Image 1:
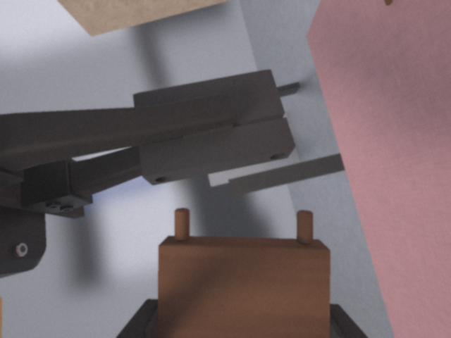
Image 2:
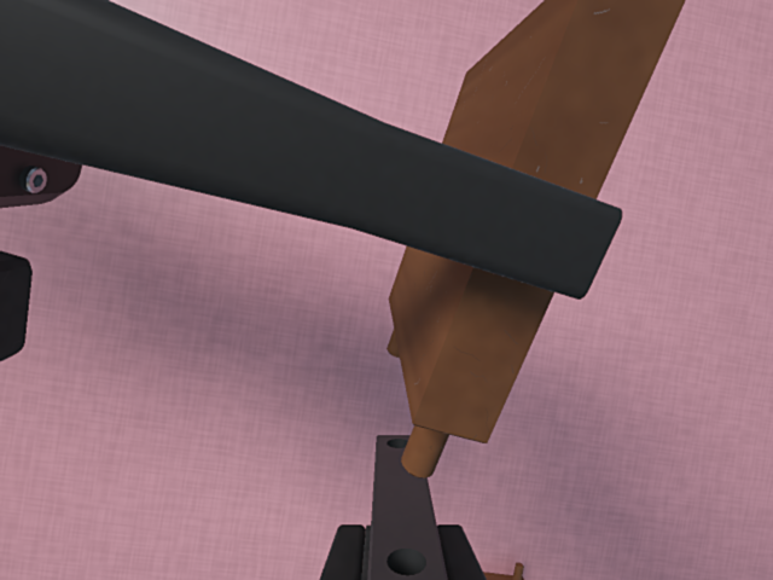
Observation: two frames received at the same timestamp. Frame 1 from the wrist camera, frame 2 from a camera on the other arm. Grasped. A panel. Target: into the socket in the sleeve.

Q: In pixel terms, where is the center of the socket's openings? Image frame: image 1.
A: (221, 167)

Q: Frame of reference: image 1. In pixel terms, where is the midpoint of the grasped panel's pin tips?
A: (242, 209)

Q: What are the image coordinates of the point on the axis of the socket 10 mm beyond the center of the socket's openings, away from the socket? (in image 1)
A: (227, 197)

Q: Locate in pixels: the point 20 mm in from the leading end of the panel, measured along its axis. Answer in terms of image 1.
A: (242, 274)

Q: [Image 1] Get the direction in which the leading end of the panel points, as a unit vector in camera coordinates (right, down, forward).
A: [0.01, -1.00, -0.01]

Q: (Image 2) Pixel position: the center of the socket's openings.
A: (401, 487)

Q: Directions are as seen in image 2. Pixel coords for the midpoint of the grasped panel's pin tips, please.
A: (403, 397)

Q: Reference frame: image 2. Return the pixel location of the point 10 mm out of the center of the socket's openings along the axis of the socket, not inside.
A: (401, 430)

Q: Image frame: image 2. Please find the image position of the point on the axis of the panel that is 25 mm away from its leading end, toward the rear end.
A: (452, 269)

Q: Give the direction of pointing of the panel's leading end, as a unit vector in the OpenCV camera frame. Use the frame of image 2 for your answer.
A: [-0.31, 0.92, 0.25]

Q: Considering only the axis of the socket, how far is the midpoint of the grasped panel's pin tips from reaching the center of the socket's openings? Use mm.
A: 14.6 mm

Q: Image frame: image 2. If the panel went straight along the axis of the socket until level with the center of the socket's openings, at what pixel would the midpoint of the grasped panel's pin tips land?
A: (403, 476)

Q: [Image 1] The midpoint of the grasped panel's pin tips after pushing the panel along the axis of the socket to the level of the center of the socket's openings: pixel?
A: (232, 165)

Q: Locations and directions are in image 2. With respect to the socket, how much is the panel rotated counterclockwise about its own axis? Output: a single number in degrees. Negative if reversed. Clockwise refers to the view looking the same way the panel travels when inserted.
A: +5

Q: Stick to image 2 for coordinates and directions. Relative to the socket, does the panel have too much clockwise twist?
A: No.

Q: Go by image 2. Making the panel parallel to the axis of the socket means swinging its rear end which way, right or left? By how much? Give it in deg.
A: 19° left

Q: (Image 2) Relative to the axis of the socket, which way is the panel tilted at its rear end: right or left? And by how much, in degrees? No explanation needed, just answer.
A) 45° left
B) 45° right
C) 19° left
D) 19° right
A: D

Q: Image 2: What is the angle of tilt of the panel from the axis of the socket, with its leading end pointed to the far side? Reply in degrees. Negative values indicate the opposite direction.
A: +12

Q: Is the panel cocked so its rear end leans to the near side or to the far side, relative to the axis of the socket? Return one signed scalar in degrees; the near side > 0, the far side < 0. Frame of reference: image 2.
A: +12

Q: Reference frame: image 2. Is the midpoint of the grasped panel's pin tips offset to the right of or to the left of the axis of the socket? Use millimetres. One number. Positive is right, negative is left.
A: +0.4

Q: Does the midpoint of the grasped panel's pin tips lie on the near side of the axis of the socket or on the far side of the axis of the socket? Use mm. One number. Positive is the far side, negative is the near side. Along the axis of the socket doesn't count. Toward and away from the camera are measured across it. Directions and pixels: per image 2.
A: +3.8

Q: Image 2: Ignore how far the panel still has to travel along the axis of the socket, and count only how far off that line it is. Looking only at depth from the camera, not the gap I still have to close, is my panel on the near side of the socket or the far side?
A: It's on the far side.

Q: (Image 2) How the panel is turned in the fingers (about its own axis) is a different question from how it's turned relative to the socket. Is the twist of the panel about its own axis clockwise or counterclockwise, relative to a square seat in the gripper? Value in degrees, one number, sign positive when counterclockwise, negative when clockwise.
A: +1

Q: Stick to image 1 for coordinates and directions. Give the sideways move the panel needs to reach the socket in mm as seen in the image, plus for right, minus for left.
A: -3.7 mm

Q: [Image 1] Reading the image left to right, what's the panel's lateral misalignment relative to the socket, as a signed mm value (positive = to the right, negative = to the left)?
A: +3.7 mm
